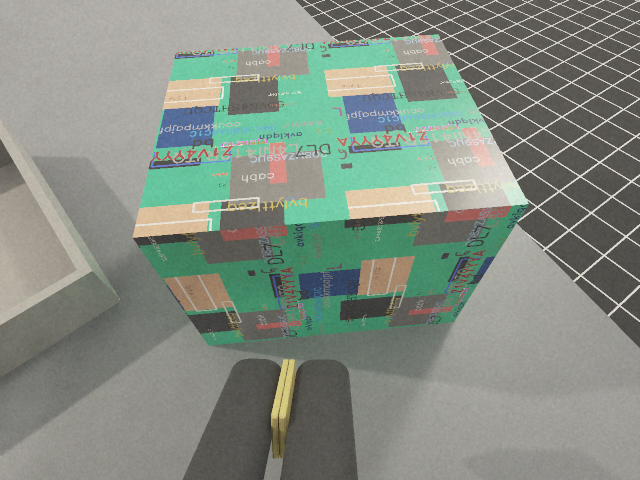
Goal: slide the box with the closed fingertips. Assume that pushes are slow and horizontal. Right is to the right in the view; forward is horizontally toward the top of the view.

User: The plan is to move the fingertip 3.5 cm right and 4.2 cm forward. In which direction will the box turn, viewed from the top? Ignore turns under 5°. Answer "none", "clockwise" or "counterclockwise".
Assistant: counterclockwise
